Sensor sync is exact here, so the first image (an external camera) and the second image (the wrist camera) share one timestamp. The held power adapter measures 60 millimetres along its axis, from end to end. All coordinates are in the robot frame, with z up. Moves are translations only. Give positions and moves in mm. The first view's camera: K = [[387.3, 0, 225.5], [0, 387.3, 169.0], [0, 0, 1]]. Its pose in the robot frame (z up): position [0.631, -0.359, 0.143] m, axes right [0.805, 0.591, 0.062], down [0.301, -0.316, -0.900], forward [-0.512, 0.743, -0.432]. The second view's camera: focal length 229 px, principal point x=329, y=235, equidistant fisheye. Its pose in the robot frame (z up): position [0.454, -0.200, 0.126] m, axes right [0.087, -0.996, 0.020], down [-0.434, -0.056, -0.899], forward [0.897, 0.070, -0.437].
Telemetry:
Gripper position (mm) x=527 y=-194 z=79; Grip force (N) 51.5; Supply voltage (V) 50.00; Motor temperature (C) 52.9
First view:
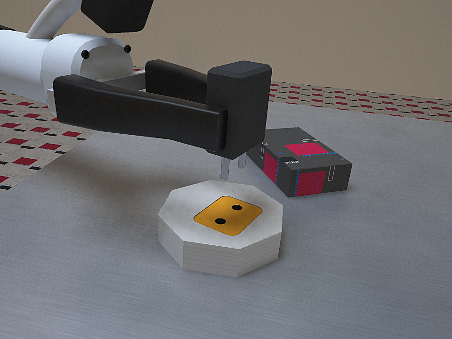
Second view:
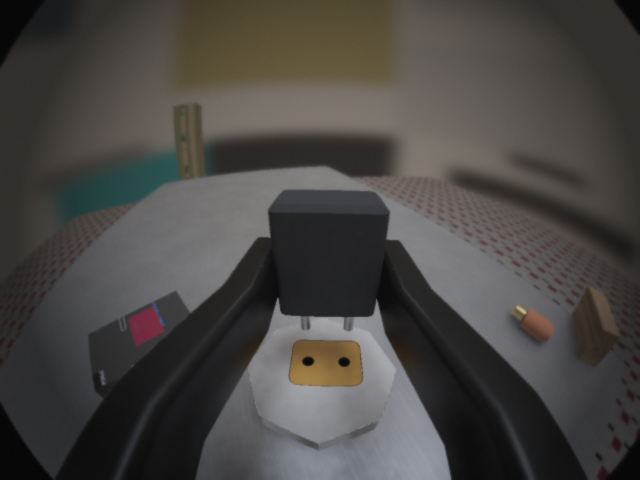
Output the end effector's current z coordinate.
79 mm

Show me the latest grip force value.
51.5 N

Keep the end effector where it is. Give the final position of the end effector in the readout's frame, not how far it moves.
x=527 y=-194 z=79
